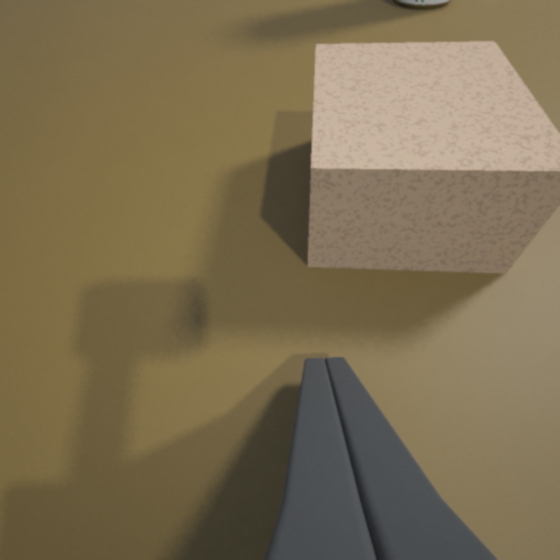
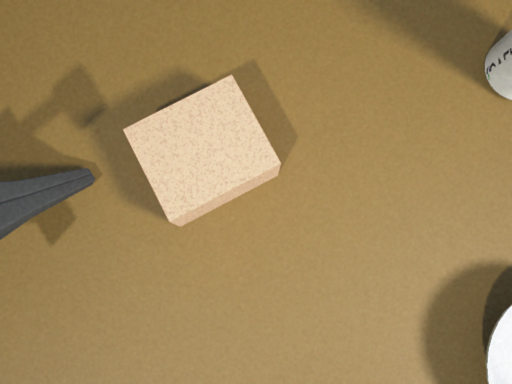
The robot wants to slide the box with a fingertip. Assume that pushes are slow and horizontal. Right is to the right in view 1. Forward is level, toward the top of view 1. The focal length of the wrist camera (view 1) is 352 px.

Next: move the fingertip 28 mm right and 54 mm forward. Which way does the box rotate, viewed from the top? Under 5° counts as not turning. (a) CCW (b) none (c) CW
b

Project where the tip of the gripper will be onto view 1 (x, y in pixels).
(387, 233)
